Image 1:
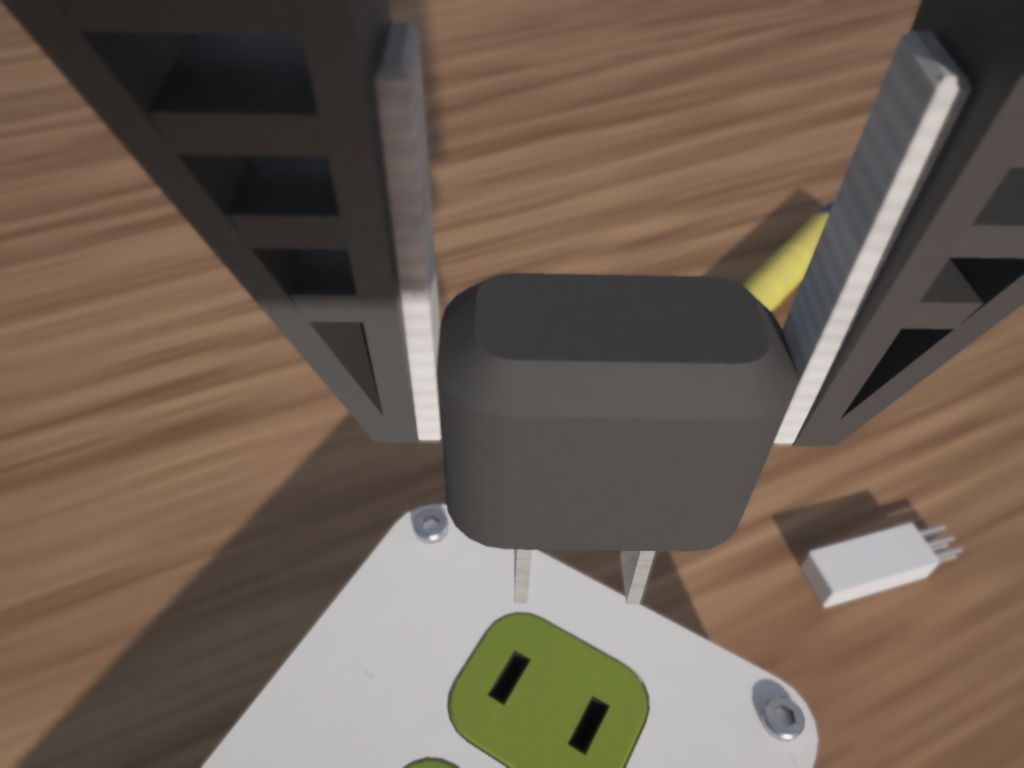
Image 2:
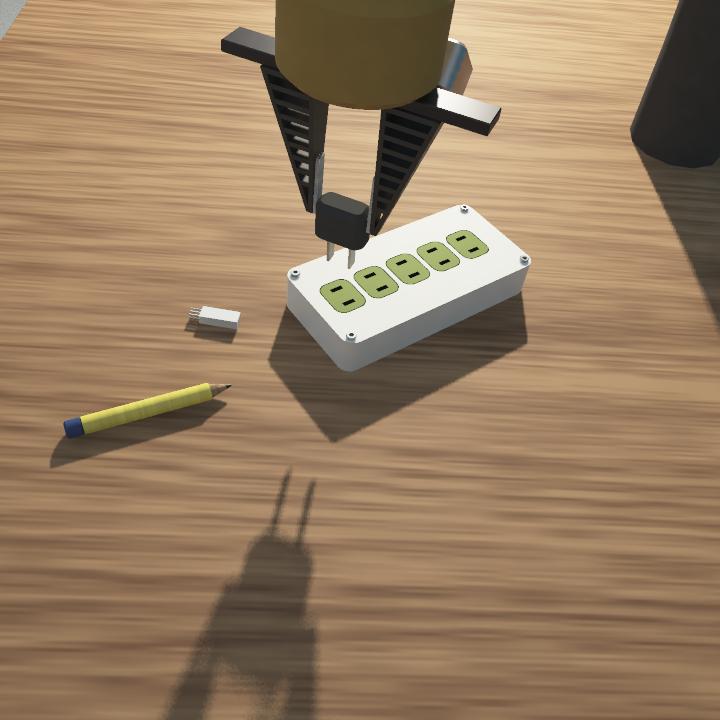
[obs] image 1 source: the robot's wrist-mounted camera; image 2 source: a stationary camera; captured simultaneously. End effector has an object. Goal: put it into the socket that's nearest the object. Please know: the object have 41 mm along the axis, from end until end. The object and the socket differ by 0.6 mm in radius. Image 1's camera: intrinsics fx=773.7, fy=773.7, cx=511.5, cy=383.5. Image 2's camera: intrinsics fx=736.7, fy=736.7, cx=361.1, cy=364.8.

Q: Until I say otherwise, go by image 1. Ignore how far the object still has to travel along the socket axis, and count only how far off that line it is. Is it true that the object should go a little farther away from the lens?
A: No

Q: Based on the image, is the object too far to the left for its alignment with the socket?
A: No

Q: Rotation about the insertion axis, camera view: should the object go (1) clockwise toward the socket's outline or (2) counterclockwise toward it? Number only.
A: 1

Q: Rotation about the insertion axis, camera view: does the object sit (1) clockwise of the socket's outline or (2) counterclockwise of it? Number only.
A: 2

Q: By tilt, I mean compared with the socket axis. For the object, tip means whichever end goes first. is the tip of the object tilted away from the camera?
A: no

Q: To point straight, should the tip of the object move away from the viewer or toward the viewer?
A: away
